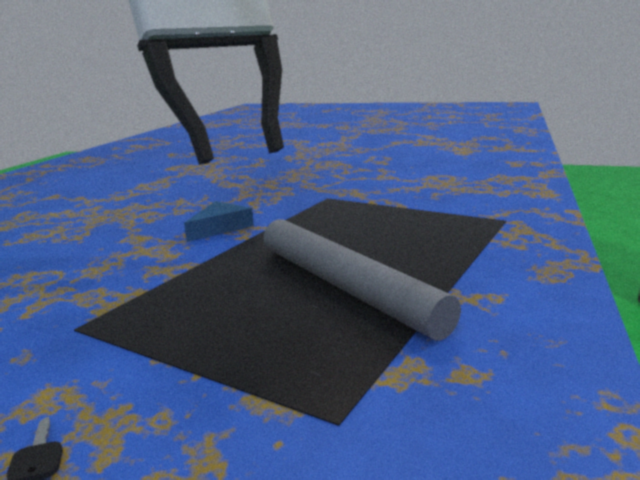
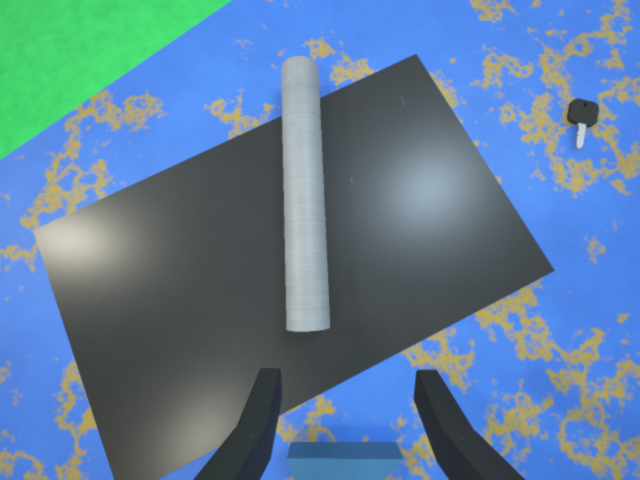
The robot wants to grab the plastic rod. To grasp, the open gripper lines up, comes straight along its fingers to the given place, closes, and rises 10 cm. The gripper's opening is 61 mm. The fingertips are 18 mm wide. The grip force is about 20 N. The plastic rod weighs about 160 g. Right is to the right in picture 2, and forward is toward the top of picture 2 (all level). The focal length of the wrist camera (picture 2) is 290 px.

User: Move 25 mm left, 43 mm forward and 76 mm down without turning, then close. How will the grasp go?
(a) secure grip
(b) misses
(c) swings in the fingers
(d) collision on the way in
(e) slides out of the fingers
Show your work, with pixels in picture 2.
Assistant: Open fingertips: [264, 289] and [346, 290]
Their height above the table: 20 mm
Way in: clear.
The fingers overlap it by 18 mm from their tips.
Width at the pads: 31 mm
Once gripped, the pads press on it about 5° from head-on.
Weight: about 160 g
Center of mass: [303, 189]
The pads can hold that.
Answer: a

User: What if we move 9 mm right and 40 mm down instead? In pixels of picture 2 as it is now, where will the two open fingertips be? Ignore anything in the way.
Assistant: [306, 362] and [409, 363]

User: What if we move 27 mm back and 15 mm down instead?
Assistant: [284, 433] and [407, 435]

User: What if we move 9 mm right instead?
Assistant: [302, 384] and [435, 385]

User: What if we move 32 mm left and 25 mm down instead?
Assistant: [230, 369] and [341, 370]

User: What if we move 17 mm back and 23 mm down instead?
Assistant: [287, 405] and [403, 406]

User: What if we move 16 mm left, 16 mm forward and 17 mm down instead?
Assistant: [256, 342] and [371, 343]

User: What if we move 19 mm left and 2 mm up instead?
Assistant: [240, 385] and [374, 386]

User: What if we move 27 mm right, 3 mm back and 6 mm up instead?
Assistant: [341, 395] and [481, 397]
